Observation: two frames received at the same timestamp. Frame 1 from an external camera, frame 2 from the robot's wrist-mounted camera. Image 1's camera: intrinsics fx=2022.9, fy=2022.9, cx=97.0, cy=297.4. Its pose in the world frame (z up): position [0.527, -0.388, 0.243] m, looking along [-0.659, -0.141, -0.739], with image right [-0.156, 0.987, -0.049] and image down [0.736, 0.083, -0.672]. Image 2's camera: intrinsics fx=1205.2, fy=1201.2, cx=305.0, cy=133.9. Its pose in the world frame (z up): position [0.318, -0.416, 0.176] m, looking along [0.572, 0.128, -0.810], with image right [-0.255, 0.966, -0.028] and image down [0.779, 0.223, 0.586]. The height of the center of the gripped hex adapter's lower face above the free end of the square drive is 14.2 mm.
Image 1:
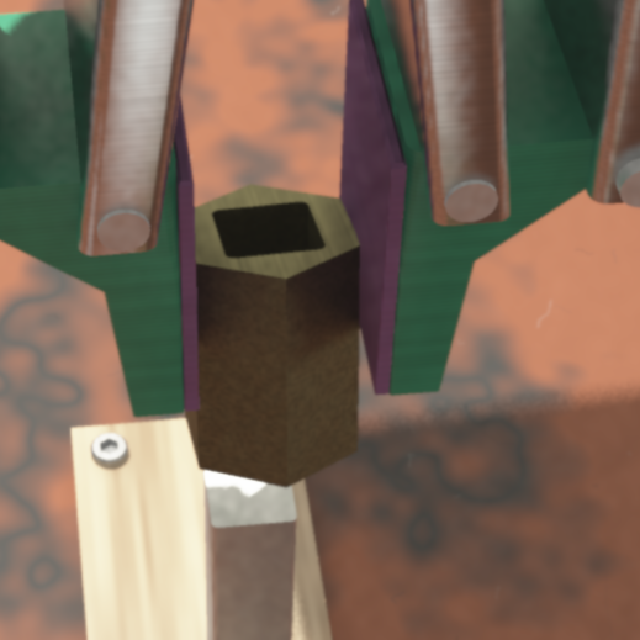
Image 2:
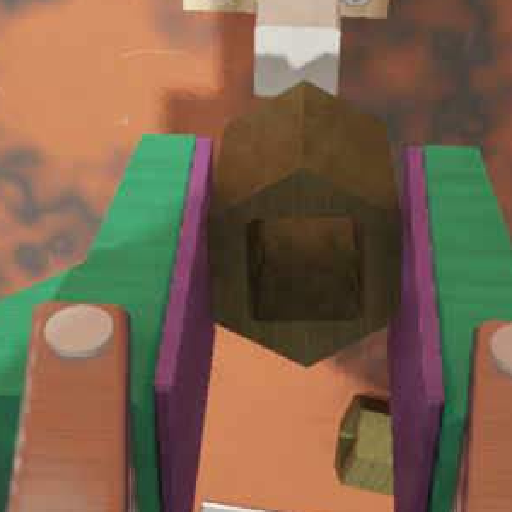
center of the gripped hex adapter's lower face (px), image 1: x=270, y=435
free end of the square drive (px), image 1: x=249, y=489
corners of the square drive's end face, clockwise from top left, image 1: x=203, y=460, x=286, y=452, x=297, y=520, x=212, y=528
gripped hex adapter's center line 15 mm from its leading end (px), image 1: x=268, y=315
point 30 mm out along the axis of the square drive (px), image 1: x=251, y=311
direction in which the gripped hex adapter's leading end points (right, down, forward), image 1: [0.05, 0.85, 0.52]
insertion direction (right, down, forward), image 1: [0.05, 0.67, 0.74]
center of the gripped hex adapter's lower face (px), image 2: x=306, y=165
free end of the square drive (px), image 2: x=296, y=62
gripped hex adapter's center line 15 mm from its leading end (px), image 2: x=305, y=223
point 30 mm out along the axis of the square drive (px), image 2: x=285, y=235
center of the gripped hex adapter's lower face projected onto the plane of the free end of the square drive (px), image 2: x=309, y=90
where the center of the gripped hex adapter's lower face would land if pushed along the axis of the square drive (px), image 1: x=268, y=515
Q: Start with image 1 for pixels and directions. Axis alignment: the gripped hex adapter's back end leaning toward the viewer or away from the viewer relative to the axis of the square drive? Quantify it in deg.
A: 16° away
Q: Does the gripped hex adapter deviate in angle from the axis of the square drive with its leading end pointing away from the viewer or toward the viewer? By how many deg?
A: 16° toward
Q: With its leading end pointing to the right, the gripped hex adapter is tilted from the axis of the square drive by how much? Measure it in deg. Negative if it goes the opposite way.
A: 1
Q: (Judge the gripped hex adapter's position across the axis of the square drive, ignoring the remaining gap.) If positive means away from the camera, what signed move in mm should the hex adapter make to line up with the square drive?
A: +3.5 mm
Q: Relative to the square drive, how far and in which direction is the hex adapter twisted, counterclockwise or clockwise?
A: It's twisted 3° counterclockwise.
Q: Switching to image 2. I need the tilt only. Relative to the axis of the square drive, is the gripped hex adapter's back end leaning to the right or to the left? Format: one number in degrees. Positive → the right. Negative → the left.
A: 0
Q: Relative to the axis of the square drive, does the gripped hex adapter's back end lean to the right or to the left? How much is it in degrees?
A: 0°
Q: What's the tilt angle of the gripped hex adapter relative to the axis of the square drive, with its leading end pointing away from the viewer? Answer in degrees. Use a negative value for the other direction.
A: 16
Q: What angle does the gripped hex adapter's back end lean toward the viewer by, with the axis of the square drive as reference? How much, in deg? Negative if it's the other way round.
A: 16
